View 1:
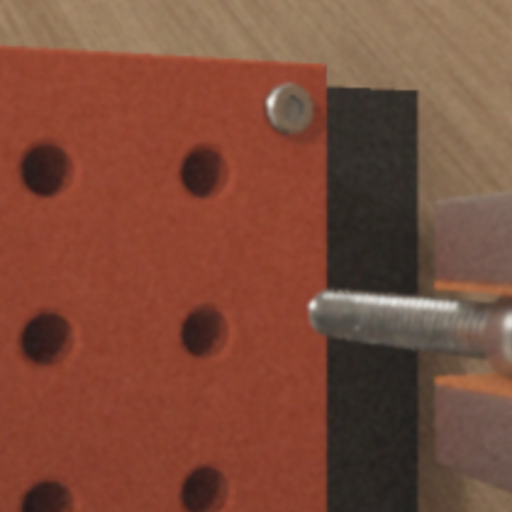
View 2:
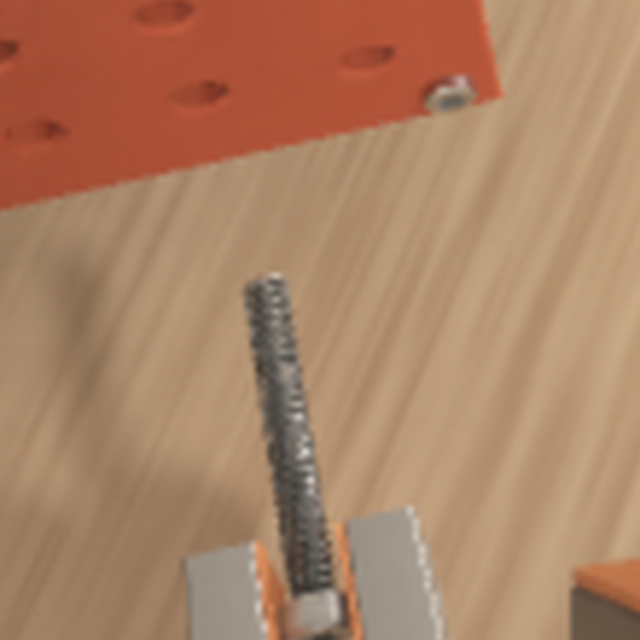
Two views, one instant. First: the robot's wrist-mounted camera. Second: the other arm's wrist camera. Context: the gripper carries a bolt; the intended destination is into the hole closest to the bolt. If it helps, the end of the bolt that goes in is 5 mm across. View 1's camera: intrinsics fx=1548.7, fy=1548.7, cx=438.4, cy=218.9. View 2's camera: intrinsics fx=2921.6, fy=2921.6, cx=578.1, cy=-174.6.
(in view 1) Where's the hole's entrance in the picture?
(207, 333)
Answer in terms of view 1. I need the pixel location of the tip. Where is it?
(329, 312)
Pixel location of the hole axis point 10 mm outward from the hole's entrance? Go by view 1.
(244, 339)
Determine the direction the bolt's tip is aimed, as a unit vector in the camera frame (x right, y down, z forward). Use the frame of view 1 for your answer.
[-0.53, 0.00, 0.85]
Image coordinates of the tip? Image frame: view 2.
(265, 284)
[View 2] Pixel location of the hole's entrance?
(200, 99)
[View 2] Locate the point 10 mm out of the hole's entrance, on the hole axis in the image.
(212, 183)
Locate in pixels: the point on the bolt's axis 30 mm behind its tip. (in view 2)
(309, 566)
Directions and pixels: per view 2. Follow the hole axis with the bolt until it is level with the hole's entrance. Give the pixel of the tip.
(238, 113)
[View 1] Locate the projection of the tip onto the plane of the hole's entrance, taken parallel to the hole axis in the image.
(248, 303)
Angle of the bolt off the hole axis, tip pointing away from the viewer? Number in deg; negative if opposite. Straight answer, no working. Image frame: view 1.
-1
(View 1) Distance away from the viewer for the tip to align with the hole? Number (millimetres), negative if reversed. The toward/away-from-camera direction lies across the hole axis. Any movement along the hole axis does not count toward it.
-4.3
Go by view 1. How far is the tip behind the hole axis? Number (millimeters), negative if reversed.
4.3
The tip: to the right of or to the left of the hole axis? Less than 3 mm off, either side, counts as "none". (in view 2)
Right
